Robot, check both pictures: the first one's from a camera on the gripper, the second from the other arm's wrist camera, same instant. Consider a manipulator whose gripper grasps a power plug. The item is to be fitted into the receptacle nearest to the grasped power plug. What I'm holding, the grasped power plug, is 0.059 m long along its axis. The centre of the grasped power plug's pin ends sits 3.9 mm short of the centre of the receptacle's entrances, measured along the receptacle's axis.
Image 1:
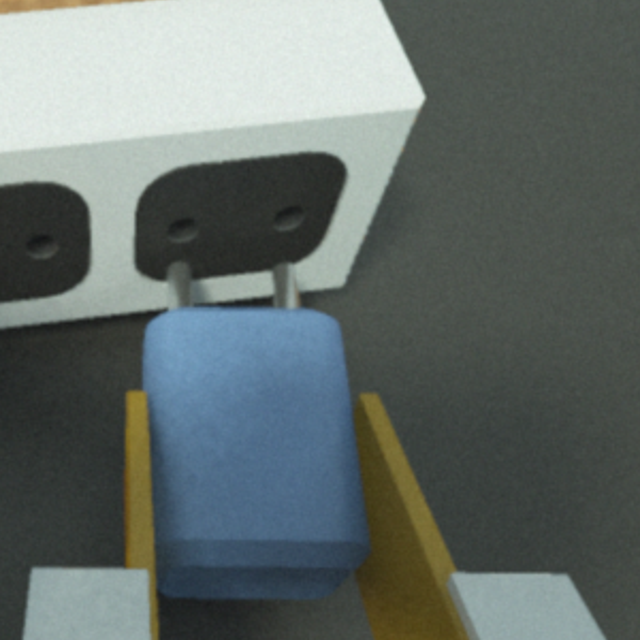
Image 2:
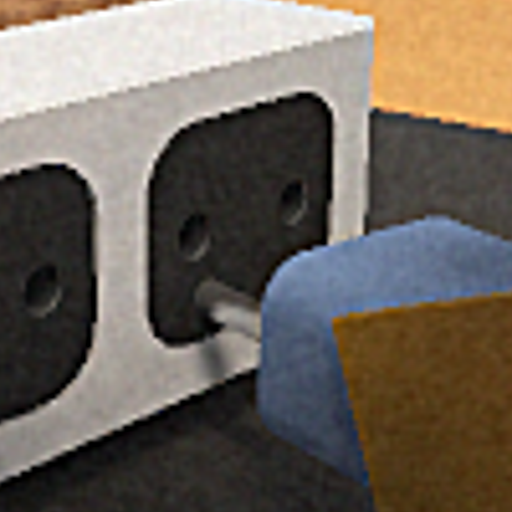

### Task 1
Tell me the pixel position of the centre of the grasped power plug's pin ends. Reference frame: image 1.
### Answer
(231, 268)

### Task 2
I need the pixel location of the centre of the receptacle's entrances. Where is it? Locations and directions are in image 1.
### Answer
(236, 224)

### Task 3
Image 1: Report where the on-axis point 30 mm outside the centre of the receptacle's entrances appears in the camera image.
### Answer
(277, 366)

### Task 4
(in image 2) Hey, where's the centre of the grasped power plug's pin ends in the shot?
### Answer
(264, 278)

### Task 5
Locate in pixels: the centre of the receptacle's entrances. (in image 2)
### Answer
(245, 218)

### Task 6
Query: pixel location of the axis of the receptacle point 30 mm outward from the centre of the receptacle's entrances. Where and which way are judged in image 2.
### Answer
(443, 278)

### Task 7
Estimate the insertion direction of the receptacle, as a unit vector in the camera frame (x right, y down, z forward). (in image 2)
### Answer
[-0.72, -0.24, 0.65]

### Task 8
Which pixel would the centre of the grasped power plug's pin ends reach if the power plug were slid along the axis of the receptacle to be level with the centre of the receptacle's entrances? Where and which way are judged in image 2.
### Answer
(240, 270)

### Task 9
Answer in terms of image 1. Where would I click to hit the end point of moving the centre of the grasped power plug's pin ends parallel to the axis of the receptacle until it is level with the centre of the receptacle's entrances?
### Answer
(226, 251)

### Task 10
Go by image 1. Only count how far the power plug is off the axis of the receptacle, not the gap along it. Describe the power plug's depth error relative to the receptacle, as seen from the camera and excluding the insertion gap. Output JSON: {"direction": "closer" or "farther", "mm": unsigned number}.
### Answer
{"direction": "farther", "mm": 6.2}

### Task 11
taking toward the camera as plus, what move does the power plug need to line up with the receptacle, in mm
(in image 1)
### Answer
+6.2 mm

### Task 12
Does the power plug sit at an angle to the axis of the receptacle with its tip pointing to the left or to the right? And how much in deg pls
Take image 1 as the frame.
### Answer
8.9 degrees right

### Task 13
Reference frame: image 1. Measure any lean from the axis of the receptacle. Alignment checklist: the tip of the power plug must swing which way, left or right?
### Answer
left
